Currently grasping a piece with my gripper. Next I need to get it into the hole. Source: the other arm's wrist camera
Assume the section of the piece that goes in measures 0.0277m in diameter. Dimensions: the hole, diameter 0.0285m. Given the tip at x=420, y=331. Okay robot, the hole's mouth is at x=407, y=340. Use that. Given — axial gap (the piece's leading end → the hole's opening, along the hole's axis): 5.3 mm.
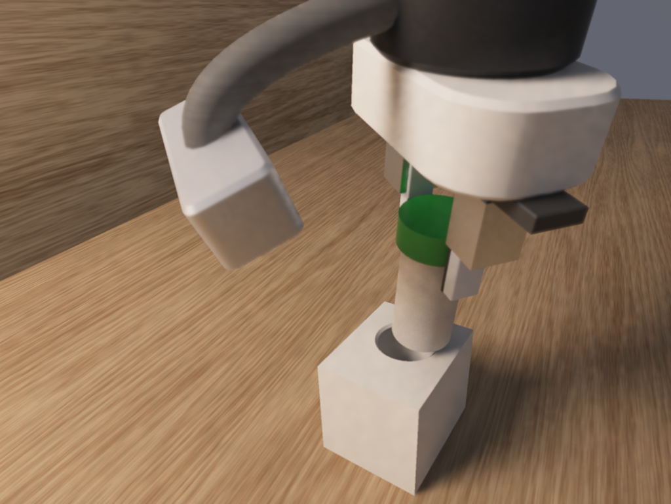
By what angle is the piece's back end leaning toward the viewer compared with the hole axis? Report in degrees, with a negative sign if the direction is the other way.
+9
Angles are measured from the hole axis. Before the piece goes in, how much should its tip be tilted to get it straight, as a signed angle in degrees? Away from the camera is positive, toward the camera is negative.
-9°
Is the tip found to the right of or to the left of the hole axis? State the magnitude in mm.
Right, 6 mm
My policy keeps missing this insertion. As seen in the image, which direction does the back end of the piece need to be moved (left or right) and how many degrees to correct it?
Left, 5 degrees
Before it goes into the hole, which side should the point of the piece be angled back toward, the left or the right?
It should be angled back toward the right.
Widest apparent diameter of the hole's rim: 60 px
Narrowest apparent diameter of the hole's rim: 36 px
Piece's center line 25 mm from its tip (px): x=427, y=291
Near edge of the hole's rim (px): x=405, y=359
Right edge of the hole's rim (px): x=437, y=342
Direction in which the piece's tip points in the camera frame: [-0.01, 0.80, 0.59]
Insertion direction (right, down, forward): [0.04, 0.89, 0.45]
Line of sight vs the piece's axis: 45 degrees
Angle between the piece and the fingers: 0 degrees
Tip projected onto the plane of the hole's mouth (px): x=420, y=340
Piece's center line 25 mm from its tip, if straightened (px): x=423, y=286
